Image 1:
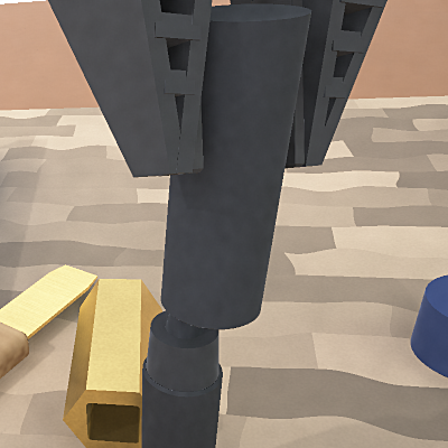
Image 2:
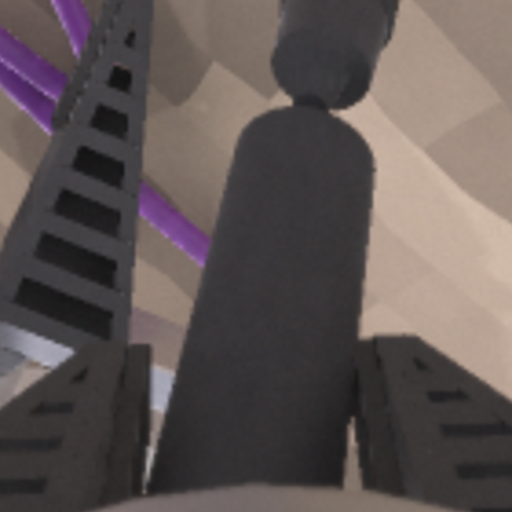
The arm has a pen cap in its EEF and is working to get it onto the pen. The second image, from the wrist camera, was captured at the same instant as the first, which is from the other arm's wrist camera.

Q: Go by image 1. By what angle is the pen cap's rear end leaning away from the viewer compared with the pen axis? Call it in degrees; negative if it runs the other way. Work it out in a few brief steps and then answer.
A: If it were straight, the pen cap would be seen about 55° from end-on
It's seen about 58° from end-on
Its rear end leans 58 - 55 = 3° away from the viewer, so its leading end points toward the viewer
Answer: 3
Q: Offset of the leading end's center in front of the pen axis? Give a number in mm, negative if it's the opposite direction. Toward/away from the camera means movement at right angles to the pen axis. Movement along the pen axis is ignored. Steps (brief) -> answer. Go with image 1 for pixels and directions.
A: Image 1: leading end at (209, 303), pen at (185, 298)
Image 2: leading end at (304, 162), pen at (310, 108)
Let g be the gap along the axis, d the offset away from image 1's camera, and s the offset to the right in image 1
s ≈ 4.1 mm
In image 1 it looks -0.5 mm out along the axis: 0.82 g + 0.57 d - 0.01 s = -0.5
In image 2 it looks 5.8 mm out along the axis: 0.68 g - 0.61 d + 0.4 s = 5.8
Solving: g = 2.4 mm, d = -4.2 mm
Answer: 4.2
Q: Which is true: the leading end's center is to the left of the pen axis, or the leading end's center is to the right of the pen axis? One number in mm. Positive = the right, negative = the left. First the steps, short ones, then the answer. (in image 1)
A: Leading end at (209, 303), pen at (185, 298)
Gap along the axis ≈ 2.4 mm
Pushed straight on, it lands at (208, 314)
Its miss has a component of 23.8 px to the right
Scale that way ≈ 5.85 px/mm
Offset = 23.8 / 5.85 = 4.1 mm
Answer: 4.1
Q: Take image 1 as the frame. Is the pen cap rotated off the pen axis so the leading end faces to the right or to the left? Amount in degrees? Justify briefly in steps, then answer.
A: Leading end at (209, 303)
30 mm back along its center line: (230, 135)
If it were straight, that would be at (222, 139)
The difference has a component of 7.4 px to the right
At about 7.09 px/mm, that's 7.4 / 7.09 = 1.0 mm
Its rear end leans asin(1.0 / 30) = 2° that way, so its leading end points to the left
Answer: left, 2°
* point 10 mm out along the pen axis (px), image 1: (188, 252)
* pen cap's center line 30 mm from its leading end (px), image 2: (260, 404)
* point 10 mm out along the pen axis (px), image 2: (292, 172)
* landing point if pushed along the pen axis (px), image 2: (308, 147)
